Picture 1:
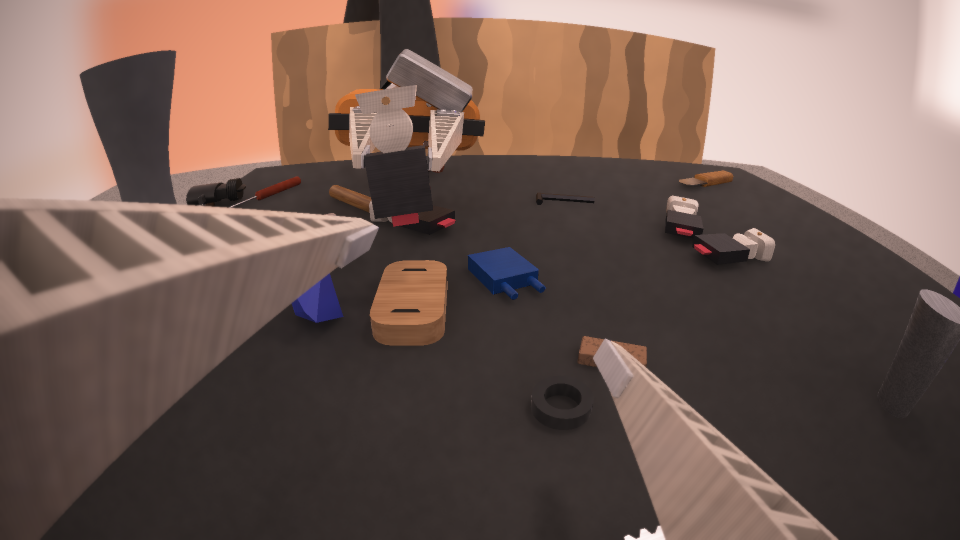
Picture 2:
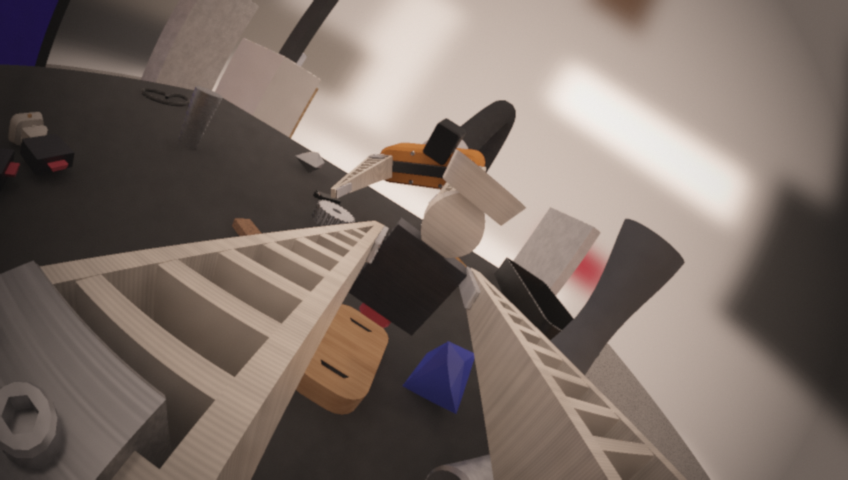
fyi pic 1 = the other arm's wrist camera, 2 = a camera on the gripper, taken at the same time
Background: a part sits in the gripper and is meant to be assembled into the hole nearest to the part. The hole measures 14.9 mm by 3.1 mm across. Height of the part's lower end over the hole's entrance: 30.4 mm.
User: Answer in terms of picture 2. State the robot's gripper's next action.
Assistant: Tilt the part's back end 6° left, pivoting on its lower end. Turn it 5° clockwise, as seen from its back end. Shift the part 2 mm left and 5 mm towards the camera. Then guide it straight in.

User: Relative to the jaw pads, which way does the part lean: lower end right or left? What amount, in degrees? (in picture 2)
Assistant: left, 11°
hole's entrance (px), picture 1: (414, 269)
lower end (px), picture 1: (406, 223)
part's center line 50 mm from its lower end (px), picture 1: (392, 132)
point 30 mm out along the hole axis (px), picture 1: (411, 221)
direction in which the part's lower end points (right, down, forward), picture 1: [0.09, 0.89, 0.45]
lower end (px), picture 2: (372, 319)
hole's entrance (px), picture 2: (333, 369)
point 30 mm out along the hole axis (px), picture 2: (363, 322)
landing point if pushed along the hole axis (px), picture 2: (341, 366)
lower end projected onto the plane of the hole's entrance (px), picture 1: (409, 273)

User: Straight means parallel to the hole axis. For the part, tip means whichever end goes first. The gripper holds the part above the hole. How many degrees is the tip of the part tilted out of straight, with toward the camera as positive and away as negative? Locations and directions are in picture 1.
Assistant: +2°

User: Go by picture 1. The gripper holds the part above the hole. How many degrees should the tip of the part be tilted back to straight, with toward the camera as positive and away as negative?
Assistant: -2°
